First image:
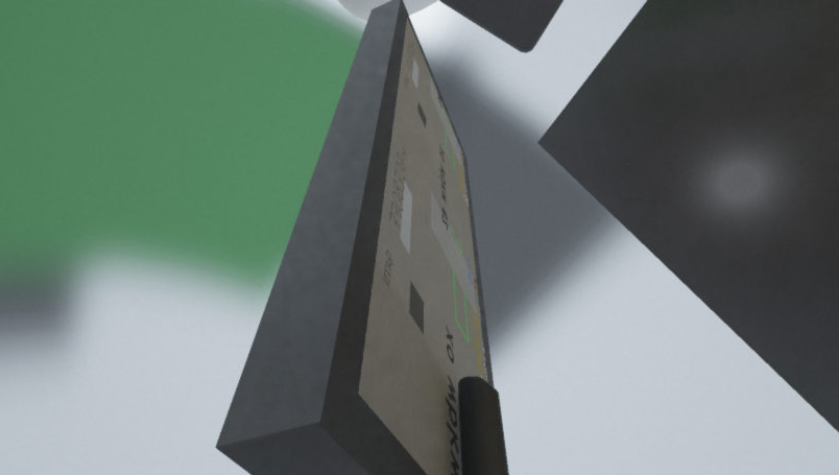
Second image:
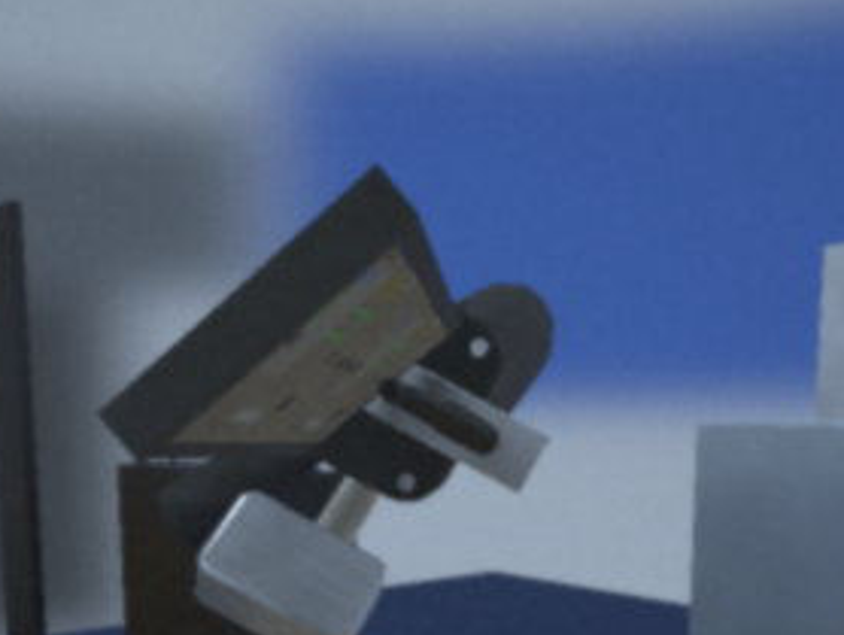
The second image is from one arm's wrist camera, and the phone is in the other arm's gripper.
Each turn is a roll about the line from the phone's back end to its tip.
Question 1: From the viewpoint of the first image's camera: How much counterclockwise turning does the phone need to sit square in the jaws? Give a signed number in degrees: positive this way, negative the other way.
-22
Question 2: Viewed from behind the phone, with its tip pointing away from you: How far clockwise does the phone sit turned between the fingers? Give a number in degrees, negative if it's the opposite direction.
-22
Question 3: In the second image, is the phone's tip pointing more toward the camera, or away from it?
toward
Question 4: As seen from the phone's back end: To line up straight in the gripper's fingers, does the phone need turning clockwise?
yes
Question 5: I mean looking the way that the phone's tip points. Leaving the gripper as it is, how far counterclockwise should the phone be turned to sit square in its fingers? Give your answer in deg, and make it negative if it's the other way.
-22
